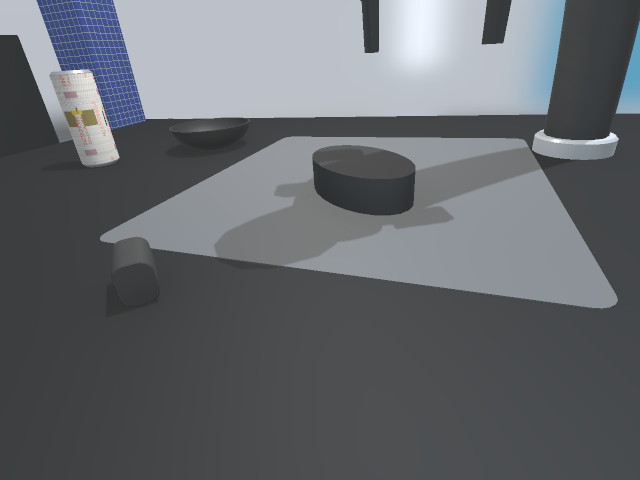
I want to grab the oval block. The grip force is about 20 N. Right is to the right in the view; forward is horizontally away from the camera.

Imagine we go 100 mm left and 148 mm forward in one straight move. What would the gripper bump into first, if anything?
Nothing
